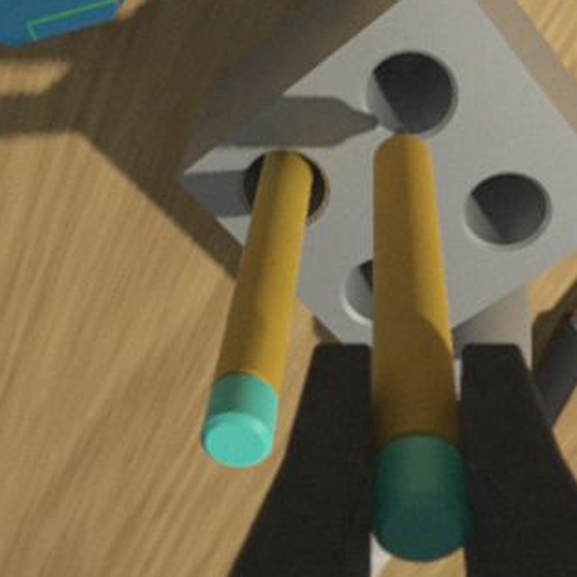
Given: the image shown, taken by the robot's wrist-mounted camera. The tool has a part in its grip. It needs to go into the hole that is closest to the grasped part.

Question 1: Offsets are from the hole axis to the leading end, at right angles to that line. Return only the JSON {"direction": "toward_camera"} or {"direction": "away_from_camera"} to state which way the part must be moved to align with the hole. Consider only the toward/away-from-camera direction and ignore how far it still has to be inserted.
{"direction": "toward_camera"}
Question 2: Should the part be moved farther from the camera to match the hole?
No
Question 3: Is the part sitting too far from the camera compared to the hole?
Yes
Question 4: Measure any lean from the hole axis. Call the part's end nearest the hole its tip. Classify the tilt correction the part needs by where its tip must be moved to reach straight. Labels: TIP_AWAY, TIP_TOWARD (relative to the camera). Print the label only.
TIP_TOWARD
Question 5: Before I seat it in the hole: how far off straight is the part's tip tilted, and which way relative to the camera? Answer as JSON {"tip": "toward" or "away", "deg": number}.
{"tip": "away", "deg": 3}
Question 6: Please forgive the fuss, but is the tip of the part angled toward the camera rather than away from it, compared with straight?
No
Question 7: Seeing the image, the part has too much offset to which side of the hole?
The left
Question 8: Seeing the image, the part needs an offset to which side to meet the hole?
The right
